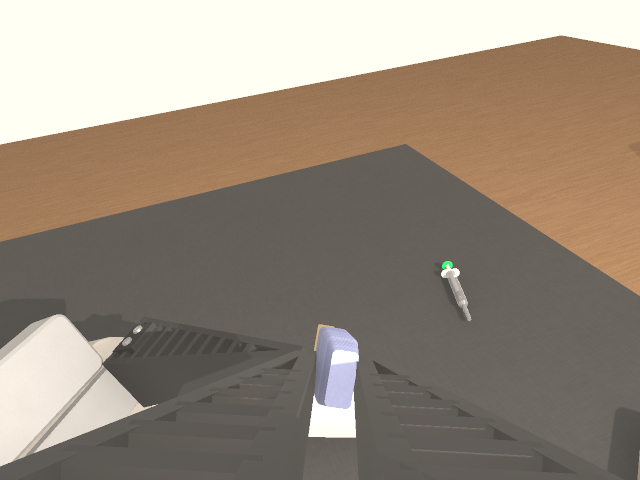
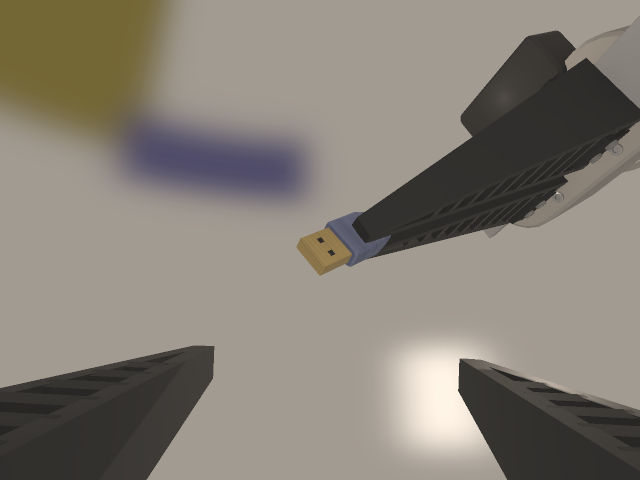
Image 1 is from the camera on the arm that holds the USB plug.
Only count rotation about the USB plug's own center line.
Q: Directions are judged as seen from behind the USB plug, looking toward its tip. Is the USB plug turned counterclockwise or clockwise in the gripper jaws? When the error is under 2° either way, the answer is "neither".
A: clockwise

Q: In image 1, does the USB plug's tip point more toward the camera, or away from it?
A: away
